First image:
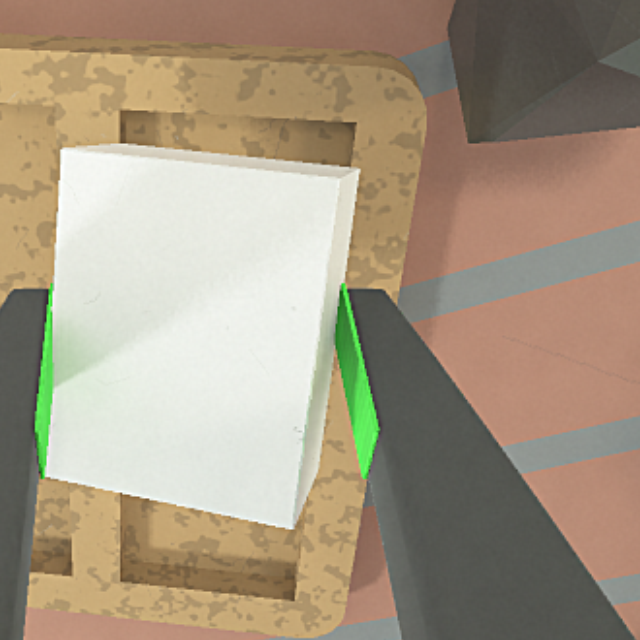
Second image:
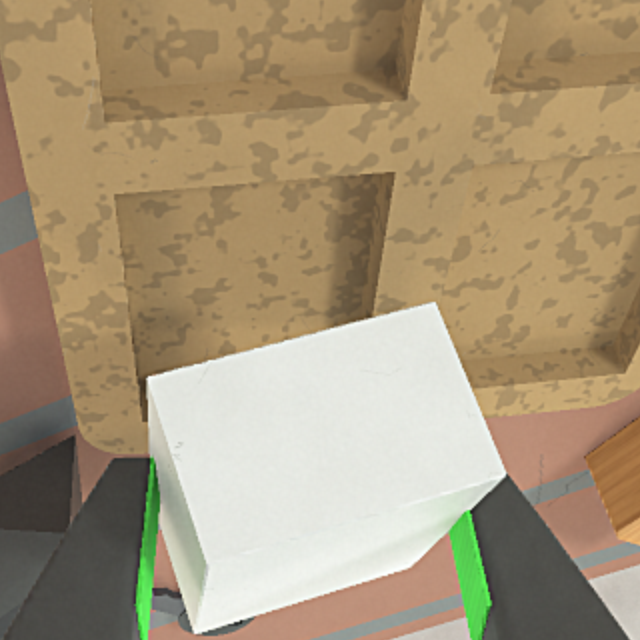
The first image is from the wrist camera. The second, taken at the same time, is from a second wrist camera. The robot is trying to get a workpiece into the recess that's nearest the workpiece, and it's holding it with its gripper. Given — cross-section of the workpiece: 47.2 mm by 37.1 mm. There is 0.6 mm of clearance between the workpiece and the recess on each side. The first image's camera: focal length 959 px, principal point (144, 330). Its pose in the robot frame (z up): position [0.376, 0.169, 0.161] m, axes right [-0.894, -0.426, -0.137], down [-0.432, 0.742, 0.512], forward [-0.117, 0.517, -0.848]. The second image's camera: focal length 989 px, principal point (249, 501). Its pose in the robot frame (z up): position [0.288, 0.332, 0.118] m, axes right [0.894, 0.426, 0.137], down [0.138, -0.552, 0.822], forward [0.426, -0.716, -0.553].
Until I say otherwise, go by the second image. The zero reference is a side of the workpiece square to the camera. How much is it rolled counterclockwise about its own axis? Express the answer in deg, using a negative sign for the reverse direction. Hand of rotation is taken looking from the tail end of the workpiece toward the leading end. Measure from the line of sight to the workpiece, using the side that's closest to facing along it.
-13.2

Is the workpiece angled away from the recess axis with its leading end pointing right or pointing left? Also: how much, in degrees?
8.1 degrees left

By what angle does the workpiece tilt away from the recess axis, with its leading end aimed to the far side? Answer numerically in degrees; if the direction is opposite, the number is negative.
-19.0

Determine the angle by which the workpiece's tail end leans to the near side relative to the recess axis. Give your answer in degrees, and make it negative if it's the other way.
-19.0
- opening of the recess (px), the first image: (228, 250)
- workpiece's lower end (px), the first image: (220, 306)
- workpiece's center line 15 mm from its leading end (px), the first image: (195, 326)
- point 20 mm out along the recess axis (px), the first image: (220, 306)
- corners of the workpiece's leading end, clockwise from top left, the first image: (120, 143), (360, 168), (318, 469), (99, 426)
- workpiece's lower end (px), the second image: (273, 411)
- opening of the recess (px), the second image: (253, 311)
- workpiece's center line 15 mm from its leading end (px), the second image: (307, 506)
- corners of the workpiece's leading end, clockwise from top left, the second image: (146, 375), (434, 299), (361, 435), (150, 495)
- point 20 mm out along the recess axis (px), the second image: (273, 411)
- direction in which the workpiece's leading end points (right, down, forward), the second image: [-0.31, -0.92, 0.25]
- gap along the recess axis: 2.00 cm
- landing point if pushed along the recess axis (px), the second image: (253, 311)
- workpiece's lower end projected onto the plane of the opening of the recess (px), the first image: (228, 250)

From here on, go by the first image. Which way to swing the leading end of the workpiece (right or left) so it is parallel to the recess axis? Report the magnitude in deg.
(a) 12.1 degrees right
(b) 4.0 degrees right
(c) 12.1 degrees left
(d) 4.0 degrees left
c

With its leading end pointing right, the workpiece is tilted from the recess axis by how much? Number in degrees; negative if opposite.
12.1
